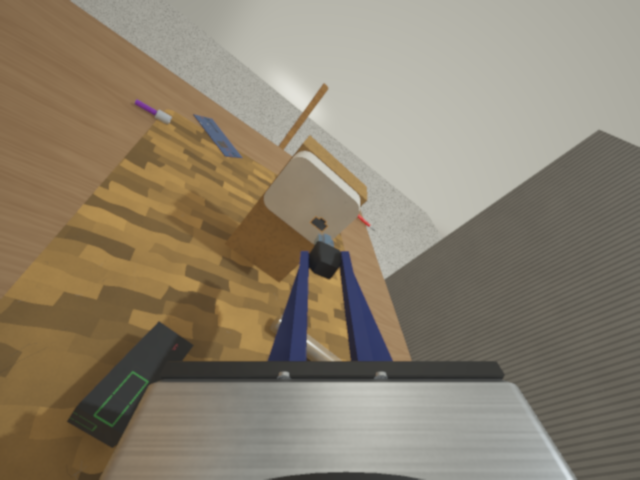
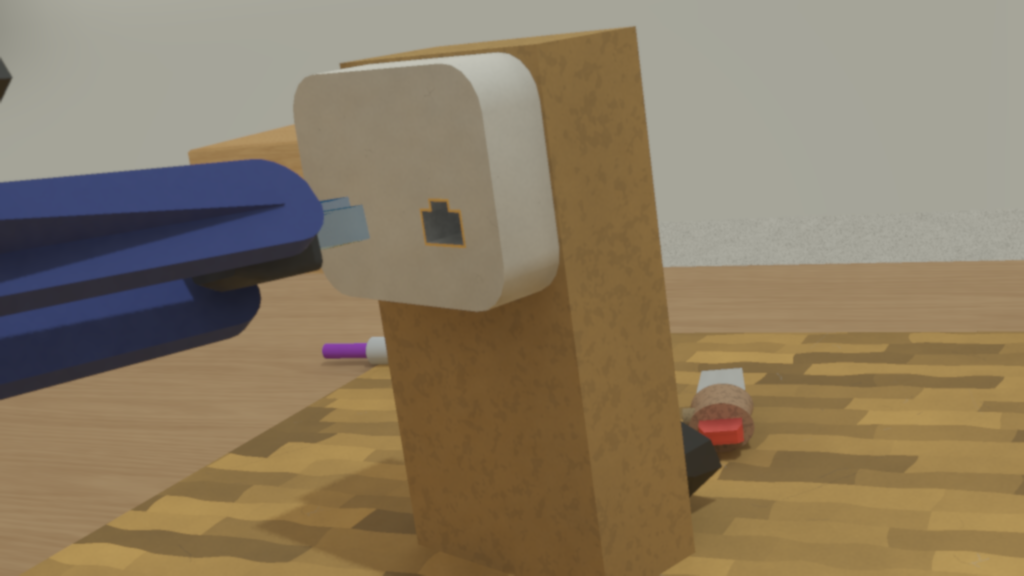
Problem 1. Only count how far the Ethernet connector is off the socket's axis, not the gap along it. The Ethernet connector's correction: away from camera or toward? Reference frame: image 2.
Away from the camera.
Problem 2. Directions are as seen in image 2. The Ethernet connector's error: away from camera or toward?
Toward the camera.
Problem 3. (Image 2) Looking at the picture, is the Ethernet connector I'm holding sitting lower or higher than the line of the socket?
higher
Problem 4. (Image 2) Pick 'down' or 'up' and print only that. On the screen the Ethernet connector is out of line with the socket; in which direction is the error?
up
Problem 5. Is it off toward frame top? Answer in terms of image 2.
Yes
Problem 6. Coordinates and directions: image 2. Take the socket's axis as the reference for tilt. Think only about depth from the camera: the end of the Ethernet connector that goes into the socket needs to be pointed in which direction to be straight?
Toward the camera
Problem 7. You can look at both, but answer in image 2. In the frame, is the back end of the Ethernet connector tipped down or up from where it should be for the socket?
up
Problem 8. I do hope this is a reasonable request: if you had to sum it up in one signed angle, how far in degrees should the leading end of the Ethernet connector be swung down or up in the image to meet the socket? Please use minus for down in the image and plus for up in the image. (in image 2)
+4°
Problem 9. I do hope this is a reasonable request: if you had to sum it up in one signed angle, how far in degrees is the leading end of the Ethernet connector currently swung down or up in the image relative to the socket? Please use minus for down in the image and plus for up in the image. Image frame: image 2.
-4°
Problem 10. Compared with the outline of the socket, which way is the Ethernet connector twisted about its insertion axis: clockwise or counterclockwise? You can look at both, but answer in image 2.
It's twisted counterclockwise.
